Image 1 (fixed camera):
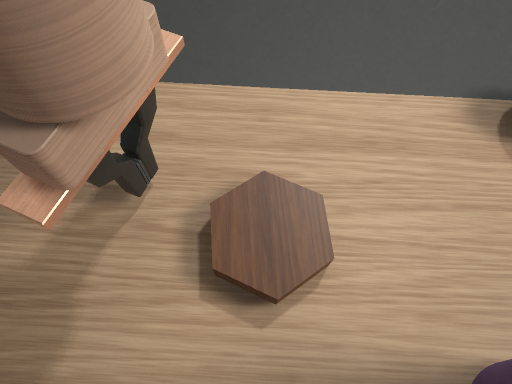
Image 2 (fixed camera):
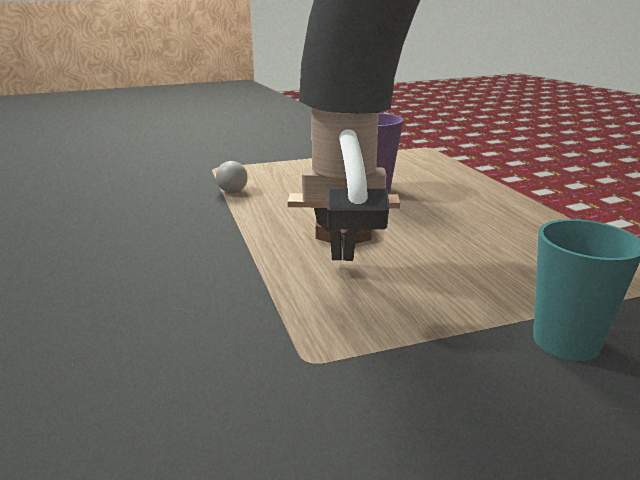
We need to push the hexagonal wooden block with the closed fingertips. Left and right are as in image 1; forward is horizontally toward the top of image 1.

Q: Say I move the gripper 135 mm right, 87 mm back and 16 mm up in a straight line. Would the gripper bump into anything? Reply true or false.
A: true
